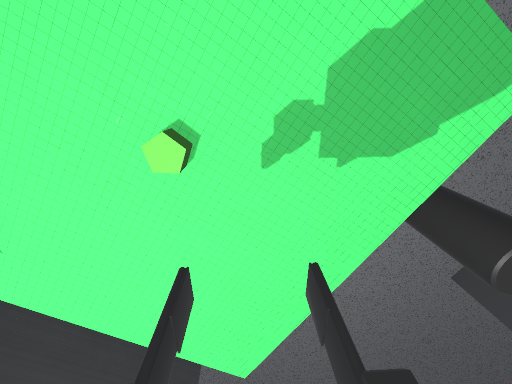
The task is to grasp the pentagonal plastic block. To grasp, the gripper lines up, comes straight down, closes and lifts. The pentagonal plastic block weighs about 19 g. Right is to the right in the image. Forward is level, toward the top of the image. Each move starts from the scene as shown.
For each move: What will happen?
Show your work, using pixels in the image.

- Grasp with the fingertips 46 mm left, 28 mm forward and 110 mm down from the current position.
Open fingertips: (165, 169) and (230, 168)
Their height above the table: 11 mm
Way in: a finger hits the pentagonal plastic block at (157, 161).
Answer: A finger hits the pentagonal plastic block on the way in.

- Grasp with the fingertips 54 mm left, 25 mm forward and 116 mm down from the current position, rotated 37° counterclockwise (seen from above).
Open fingertips: (168, 188) and (214, 151)
Their height above the table: 5 mm
Way in: clear.
The fingers overlap it by 20 mm from their tips.
They only catch its edge, so the first finger pushes it aside.
Answer: A finger catches its edge, and pushes it aside.

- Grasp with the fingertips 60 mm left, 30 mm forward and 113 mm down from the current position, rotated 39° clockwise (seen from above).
Open fingertips: (154, 146) and (210, 184)
Their height above the table: 7 mm
Way in: a finger hits the pentagonal plastic block at (144, 153).
Answer: A finger hits the pentagonal plastic block on the way in.

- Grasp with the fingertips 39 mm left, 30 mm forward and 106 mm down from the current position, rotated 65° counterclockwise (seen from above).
Open fingertips: (194, 195) and (216, 136)
Their height above the table: 14 mm
Way in: clear.
Between the pads: nothing. They close 7 mm to the side of it.
Answer: The fingers miss it, and close on air.
